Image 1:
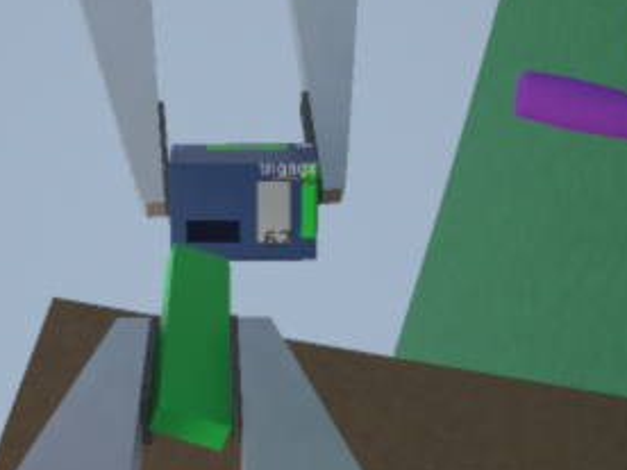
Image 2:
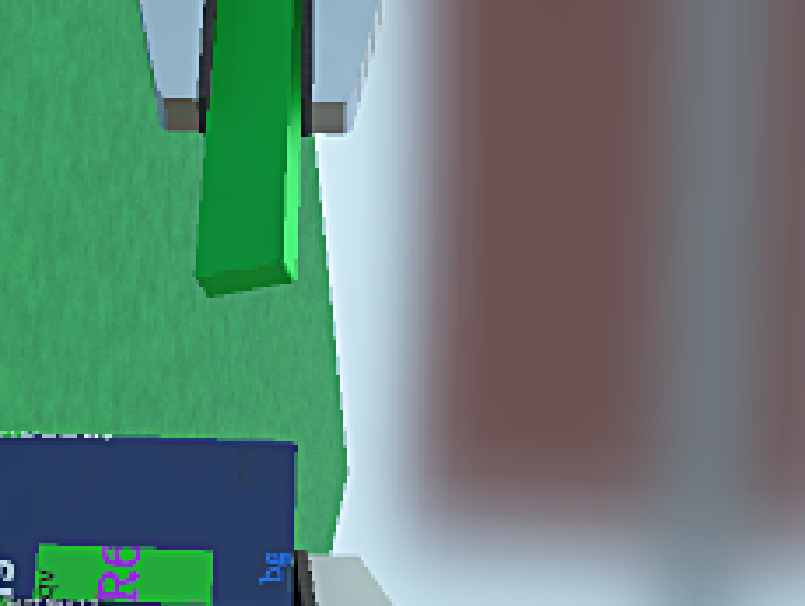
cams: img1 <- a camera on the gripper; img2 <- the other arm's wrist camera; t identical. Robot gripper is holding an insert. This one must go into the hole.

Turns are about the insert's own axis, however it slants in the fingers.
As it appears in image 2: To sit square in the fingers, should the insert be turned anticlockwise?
no

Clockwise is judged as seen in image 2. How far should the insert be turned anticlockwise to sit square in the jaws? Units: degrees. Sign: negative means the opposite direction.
-20

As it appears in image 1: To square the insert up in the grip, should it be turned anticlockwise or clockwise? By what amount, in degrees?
20° anticlockwise

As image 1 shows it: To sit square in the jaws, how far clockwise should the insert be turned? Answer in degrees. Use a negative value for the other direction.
-20
